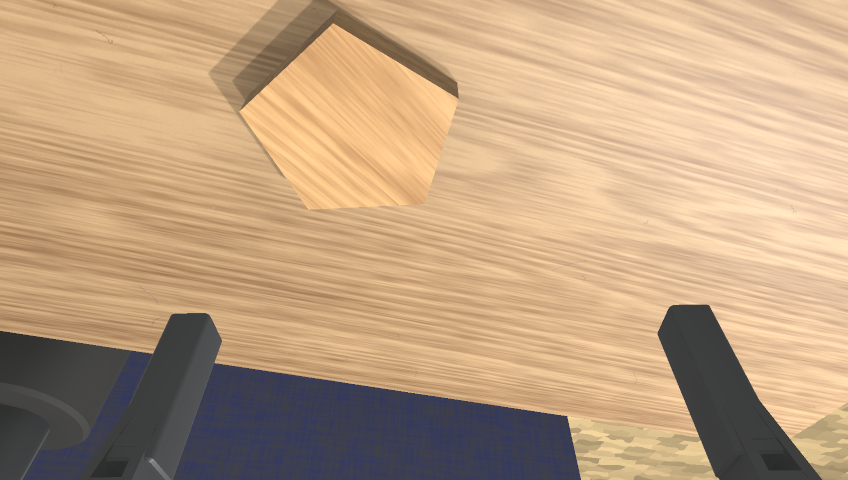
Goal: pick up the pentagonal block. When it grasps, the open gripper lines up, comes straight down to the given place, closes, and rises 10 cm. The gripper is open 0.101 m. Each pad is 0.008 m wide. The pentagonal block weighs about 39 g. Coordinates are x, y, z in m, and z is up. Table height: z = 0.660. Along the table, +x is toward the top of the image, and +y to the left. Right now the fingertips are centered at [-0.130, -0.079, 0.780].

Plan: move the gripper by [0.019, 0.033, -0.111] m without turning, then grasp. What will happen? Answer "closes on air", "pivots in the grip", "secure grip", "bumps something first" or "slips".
slips
